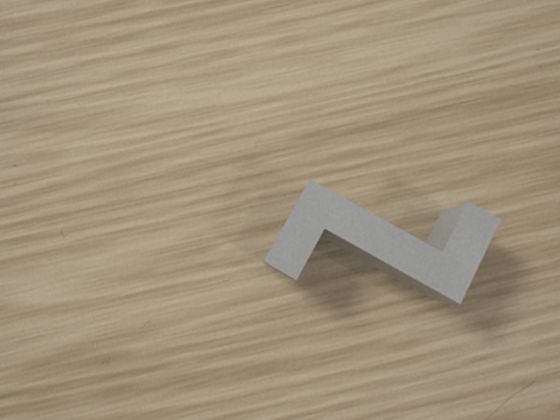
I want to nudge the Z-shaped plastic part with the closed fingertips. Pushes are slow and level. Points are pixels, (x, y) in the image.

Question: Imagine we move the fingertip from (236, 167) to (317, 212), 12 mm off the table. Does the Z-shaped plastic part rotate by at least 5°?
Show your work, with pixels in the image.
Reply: In the image, it goes mostly right.
The center of mass is at (375, 242).
The push's line passes through the center of mass.
Pushing right, through the center of mass, slides it with almost no turn.
Answer: No.
